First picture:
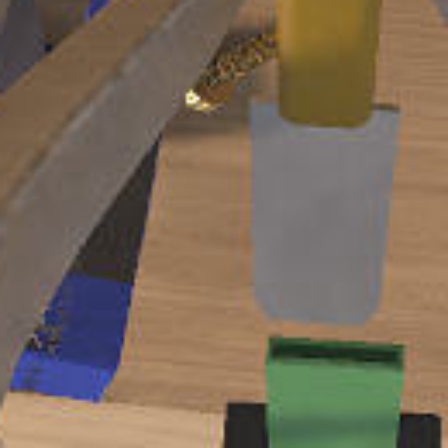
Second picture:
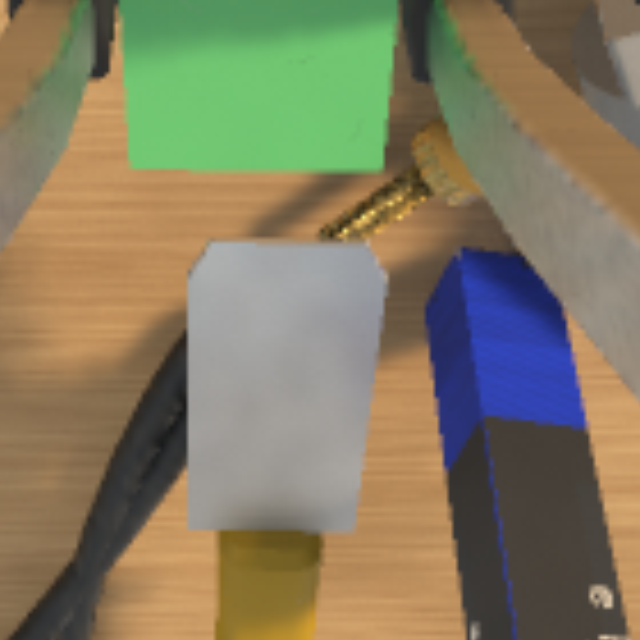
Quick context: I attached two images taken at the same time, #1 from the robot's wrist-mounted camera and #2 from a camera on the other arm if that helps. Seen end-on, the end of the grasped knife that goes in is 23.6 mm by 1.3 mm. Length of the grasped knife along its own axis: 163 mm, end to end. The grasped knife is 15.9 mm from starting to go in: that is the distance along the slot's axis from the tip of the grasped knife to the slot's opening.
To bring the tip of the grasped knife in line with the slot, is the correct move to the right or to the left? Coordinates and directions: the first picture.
Right
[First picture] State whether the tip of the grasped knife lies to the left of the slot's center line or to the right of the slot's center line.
Left
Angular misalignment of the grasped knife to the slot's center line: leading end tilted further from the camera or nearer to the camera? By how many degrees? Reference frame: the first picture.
0 deg
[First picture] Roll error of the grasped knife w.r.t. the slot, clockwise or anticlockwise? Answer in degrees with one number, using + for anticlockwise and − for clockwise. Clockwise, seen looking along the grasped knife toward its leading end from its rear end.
0
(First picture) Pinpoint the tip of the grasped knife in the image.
(315, 320)
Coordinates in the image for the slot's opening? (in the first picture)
(335, 352)
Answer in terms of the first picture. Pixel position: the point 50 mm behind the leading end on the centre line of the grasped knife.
(321, 184)
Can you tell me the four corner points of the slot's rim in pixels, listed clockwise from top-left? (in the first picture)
(273, 342), (397, 350), (397, 363), (272, 355)
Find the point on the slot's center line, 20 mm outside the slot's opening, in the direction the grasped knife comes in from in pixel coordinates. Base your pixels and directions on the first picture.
(336, 306)
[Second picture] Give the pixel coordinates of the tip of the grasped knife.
(289, 241)
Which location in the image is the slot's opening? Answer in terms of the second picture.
(255, 152)
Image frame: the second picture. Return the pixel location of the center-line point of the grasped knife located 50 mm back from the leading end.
(276, 445)
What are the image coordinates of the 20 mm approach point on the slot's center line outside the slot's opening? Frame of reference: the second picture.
(254, 251)
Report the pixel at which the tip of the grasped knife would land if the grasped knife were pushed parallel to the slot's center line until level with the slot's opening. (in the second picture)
(292, 161)
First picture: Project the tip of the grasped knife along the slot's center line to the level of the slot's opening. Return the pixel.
(315, 357)
